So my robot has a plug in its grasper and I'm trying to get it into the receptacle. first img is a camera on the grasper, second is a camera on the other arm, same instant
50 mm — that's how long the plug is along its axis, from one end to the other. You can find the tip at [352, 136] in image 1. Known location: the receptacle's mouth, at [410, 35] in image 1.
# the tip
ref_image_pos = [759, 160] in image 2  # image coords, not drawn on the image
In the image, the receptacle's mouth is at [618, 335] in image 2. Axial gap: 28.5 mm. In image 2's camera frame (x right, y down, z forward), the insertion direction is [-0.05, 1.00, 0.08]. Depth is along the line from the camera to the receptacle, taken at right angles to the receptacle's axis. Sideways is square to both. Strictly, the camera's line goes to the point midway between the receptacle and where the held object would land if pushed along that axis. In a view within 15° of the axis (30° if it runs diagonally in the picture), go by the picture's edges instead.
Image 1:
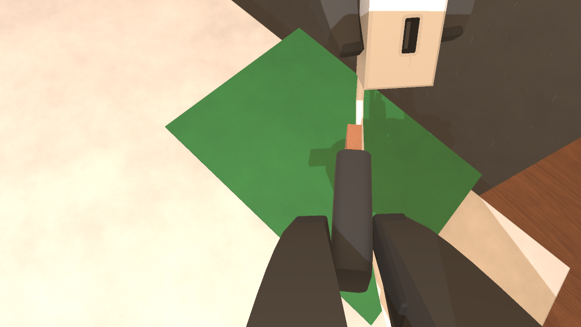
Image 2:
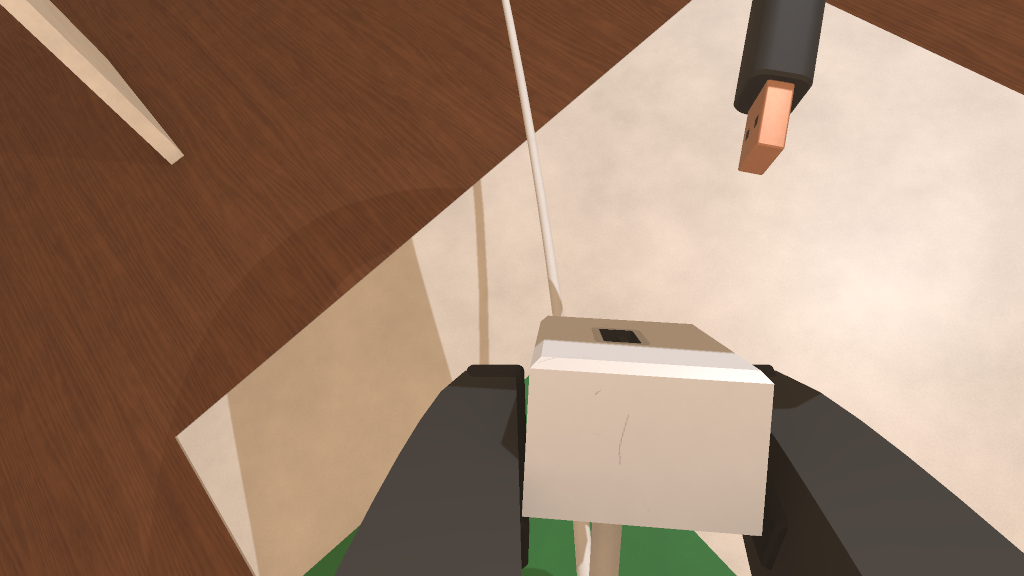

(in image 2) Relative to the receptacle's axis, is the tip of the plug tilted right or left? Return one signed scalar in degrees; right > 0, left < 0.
-6
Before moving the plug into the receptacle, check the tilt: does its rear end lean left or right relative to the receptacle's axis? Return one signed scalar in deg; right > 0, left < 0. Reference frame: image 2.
6
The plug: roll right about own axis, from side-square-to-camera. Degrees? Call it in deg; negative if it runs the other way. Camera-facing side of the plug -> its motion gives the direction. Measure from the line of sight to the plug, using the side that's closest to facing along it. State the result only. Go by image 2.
13
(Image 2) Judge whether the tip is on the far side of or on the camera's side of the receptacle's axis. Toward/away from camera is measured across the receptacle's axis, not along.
far side
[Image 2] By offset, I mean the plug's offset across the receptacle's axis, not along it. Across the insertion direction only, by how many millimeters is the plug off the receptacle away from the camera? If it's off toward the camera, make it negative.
+27.7 mm
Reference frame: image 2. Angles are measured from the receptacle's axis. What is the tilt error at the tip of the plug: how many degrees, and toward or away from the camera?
18° toward the camera
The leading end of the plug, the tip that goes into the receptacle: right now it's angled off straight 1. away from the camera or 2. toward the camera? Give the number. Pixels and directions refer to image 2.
2
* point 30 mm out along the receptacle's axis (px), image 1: [440, 65]
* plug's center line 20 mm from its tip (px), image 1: [351, 185]
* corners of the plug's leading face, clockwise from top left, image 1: [347, 123], [361, 124], [357, 149], [344, 148]
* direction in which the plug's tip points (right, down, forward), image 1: [0.12, -0.77, 0.62]
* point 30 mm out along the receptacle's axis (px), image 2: [632, 124]
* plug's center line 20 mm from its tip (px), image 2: [777, 57]
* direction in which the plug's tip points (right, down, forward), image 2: [-0.23, 0.96, -0.19]
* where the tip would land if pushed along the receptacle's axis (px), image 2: [747, 324]
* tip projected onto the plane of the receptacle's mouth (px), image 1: [340, 99]
